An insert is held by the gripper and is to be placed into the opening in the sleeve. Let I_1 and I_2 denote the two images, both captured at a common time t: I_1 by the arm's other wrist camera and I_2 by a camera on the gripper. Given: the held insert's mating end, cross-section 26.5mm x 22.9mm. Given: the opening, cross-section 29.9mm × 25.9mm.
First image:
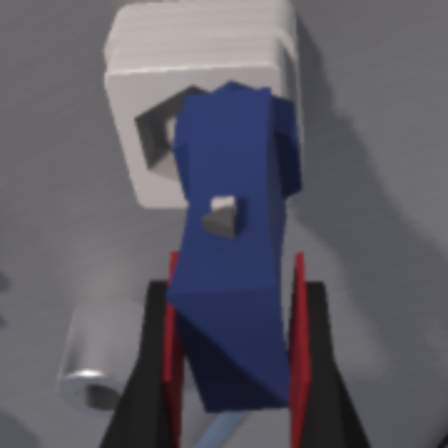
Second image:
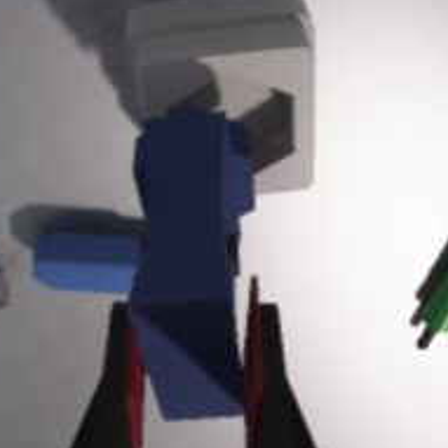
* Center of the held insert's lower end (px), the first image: [239, 130]
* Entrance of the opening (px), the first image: [202, 142]
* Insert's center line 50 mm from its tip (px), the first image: [237, 336]
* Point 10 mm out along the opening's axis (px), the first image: [197, 176]
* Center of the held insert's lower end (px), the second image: [196, 152]
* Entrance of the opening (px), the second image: [232, 131]
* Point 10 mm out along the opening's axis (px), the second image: [237, 161]
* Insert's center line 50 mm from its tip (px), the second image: [193, 347]
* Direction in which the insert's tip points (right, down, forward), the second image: [0.00, -0.83, 0.56]
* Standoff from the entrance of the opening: 1.0 mm
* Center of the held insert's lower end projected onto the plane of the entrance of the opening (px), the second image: [195, 150]
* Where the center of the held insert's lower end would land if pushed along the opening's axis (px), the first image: [239, 127]
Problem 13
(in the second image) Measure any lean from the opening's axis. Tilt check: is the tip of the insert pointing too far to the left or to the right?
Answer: right
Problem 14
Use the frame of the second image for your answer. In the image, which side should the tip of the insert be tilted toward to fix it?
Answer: Left
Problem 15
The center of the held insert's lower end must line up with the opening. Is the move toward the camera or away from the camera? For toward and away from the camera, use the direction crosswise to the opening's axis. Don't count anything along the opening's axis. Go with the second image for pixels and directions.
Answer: Toward
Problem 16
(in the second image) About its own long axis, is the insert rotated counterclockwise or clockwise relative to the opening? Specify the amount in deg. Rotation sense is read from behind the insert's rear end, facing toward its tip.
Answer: Counterclockwise, 1 degree
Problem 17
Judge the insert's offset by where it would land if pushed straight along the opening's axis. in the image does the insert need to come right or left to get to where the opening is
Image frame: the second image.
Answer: right
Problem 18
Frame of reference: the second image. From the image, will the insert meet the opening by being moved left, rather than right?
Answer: No
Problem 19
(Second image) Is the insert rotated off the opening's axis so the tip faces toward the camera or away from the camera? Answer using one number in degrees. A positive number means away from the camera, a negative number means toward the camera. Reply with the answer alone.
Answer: 0
